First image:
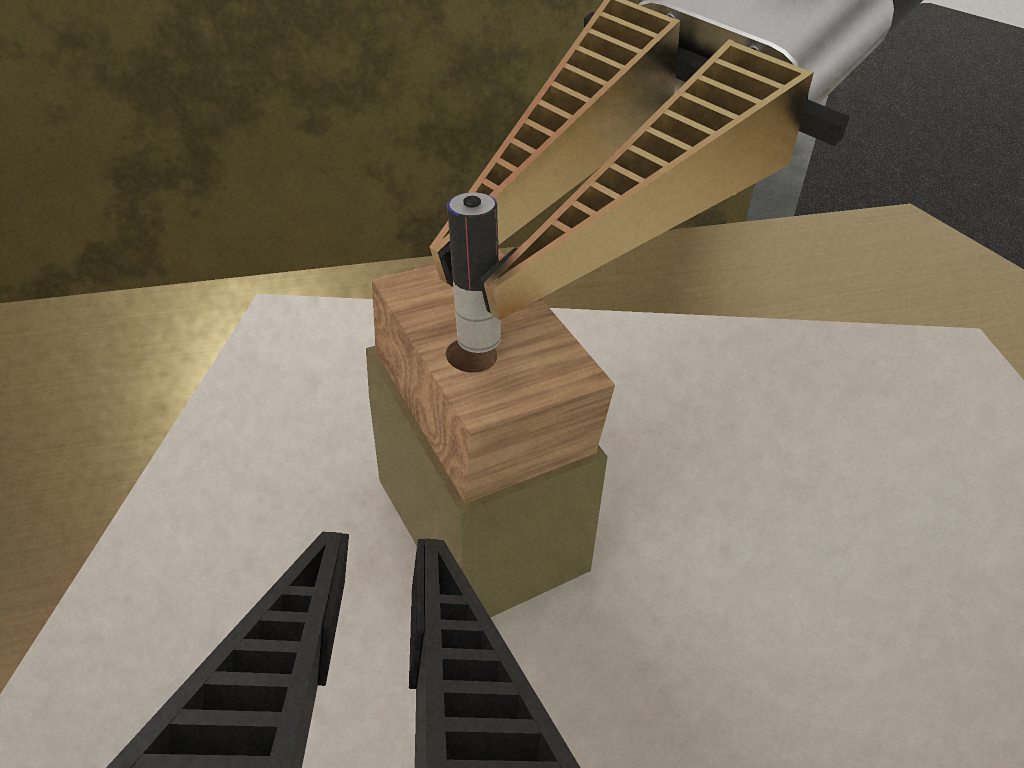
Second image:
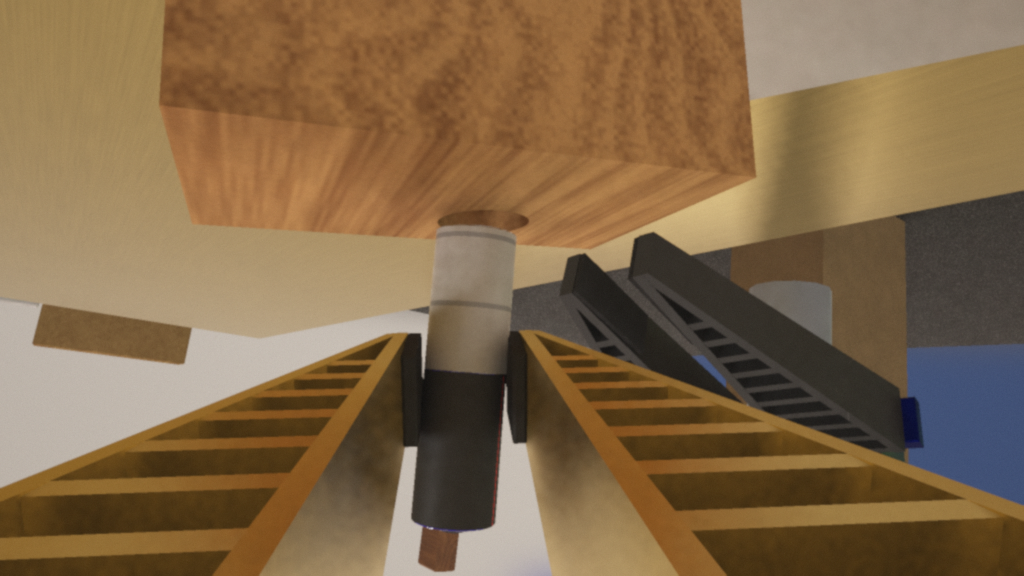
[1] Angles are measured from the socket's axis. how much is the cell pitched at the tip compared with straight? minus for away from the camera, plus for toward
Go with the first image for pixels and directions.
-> +2°

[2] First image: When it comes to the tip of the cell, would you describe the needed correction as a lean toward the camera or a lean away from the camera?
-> Away

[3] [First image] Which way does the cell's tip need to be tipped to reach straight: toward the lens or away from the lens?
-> Away from the lens, by 2°.

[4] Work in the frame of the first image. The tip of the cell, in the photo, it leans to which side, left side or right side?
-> right

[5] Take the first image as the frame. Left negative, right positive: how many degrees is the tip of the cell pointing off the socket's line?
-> 6°

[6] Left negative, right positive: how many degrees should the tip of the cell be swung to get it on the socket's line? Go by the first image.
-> -6°

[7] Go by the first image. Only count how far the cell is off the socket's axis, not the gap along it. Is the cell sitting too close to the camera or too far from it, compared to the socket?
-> Too far

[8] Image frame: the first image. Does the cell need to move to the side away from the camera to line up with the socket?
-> No

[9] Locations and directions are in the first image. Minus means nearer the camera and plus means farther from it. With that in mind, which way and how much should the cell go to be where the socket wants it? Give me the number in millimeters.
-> -4.4 mm

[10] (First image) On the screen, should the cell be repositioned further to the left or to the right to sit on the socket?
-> It should be repositioned further to the left.

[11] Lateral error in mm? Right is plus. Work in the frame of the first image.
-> 2.2 mm

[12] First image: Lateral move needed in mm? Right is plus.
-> -2.2 mm
